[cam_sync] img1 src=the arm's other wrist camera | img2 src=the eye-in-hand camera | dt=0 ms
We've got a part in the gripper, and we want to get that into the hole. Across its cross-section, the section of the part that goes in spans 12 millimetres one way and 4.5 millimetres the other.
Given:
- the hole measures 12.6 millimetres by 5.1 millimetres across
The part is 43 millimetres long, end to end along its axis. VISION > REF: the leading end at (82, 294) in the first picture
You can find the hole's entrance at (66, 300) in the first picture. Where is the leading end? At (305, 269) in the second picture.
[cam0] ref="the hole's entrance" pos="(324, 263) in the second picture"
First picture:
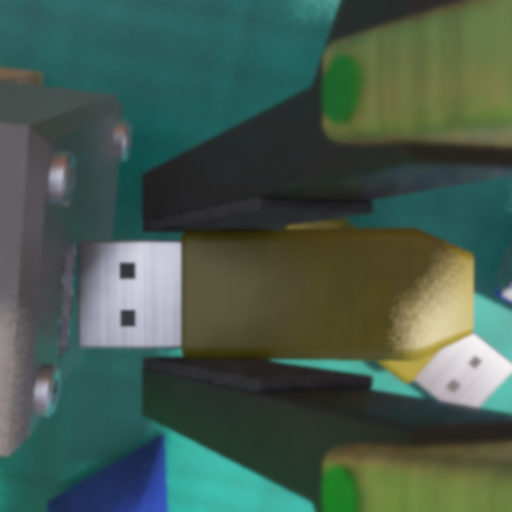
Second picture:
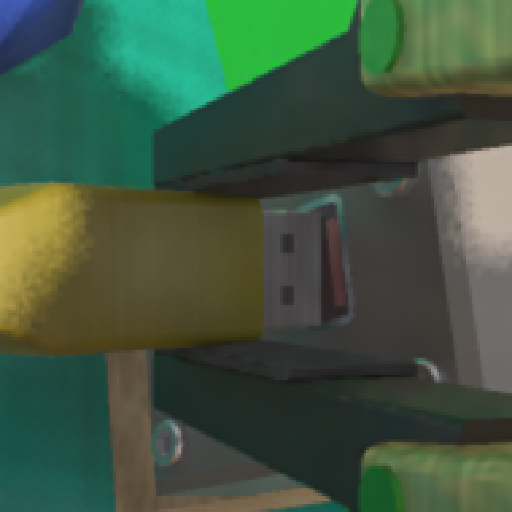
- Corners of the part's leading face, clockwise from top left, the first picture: (77, 241), (86, 243), (86, 345), (77, 347)
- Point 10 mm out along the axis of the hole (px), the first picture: (153, 311)
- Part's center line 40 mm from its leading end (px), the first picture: (437, 294)
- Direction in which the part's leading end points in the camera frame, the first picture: [-0.99, 0.00, 0.11]
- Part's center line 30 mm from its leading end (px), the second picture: (92, 269)
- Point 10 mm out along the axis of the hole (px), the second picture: (260, 250)
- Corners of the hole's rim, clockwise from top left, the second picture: (300, 213), (336, 200), (349, 315), (312, 325)
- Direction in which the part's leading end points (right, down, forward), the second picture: [0.68, 0.00, 0.73]
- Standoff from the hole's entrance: 1.5 mm
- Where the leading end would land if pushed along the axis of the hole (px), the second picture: (314, 271)
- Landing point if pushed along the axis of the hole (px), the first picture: (69, 292)
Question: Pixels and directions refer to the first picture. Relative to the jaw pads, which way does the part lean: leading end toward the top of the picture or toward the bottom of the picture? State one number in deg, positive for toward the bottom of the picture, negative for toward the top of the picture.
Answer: 0.0
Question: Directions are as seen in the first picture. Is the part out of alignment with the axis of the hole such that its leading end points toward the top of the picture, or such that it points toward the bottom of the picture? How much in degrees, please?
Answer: Down, 7.1°
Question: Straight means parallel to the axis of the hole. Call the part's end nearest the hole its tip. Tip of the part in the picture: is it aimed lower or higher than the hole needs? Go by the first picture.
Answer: lower
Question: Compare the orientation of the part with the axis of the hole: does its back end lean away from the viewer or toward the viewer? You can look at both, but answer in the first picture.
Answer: Toward
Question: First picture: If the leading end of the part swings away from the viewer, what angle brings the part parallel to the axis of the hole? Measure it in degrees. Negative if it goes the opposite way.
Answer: -3.1
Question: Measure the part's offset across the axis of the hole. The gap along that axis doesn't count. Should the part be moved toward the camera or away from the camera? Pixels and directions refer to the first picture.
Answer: toward the camera
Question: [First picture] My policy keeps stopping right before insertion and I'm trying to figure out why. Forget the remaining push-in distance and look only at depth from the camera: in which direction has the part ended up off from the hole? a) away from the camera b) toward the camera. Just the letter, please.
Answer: a
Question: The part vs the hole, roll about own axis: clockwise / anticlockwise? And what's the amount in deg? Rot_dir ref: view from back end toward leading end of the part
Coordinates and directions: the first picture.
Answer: Clockwise, 14.1°
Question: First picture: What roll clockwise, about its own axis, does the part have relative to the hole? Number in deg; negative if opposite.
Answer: +14.1
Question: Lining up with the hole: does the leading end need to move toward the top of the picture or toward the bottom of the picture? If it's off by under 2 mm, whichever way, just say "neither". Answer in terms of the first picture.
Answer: neither
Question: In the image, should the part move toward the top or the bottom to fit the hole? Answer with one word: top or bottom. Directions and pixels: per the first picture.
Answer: bottom
